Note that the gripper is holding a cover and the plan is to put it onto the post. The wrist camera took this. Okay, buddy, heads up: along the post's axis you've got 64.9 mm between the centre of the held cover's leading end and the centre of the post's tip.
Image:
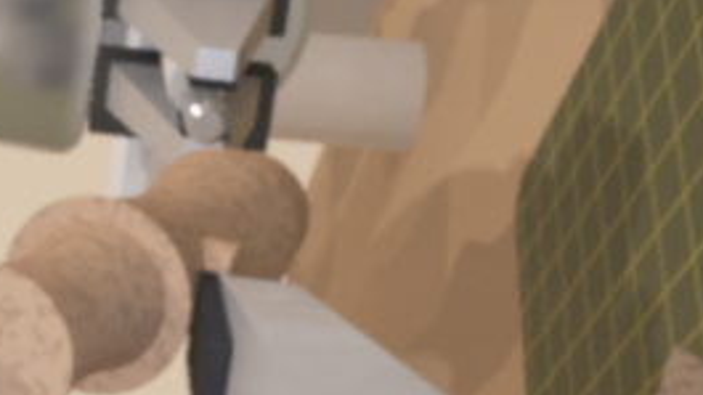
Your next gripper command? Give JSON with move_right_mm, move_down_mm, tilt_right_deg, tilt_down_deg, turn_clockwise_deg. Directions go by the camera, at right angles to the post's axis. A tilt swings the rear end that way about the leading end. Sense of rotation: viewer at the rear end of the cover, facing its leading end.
{"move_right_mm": -0.4, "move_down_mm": 3.8, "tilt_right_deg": 22, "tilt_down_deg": 4, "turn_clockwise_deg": 0}
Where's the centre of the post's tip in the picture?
(207, 125)
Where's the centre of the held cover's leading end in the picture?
(248, 212)
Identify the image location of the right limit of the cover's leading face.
(309, 217)
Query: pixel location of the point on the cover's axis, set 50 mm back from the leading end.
(48, 320)
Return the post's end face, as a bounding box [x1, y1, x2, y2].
[192, 110, 222, 139]
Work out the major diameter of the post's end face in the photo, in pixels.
30 px
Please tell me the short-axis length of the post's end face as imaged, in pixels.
29 px
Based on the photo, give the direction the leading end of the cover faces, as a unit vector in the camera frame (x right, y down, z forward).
[0.45, -0.18, 0.88]
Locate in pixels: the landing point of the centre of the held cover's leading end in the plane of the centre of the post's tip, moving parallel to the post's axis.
(211, 100)
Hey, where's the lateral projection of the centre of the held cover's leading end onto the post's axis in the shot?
(243, 247)
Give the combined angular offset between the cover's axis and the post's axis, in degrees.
22.0°
